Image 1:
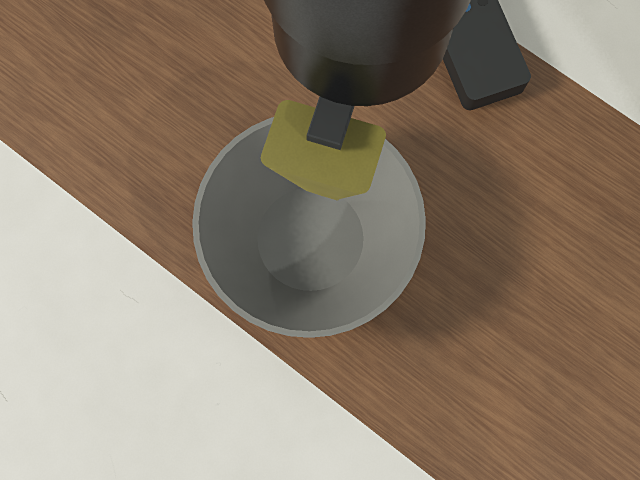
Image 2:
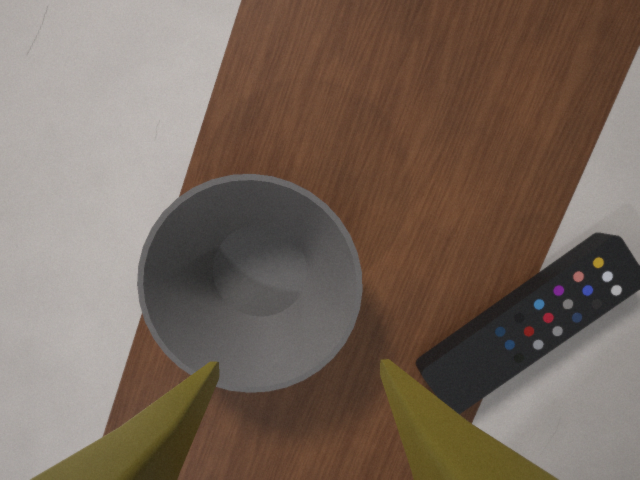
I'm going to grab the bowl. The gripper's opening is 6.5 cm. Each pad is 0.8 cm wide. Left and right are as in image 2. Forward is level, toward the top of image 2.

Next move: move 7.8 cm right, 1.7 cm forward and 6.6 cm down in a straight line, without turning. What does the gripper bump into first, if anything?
Nothing
